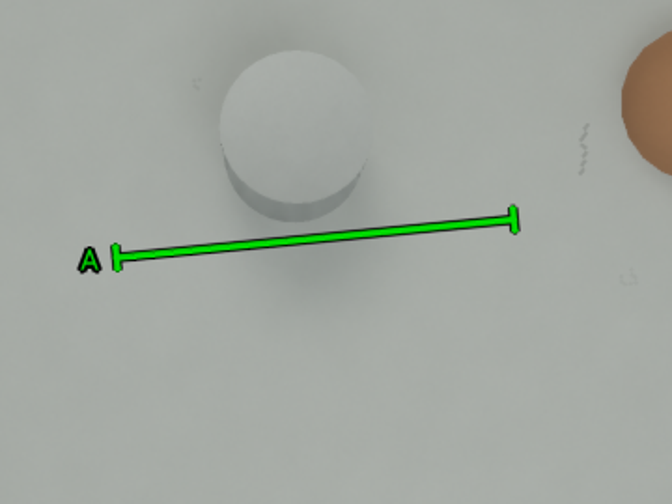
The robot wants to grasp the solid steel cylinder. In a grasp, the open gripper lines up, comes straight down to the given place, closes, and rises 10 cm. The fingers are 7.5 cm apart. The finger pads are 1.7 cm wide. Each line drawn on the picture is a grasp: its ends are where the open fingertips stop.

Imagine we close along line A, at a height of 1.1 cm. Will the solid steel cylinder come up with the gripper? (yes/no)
no
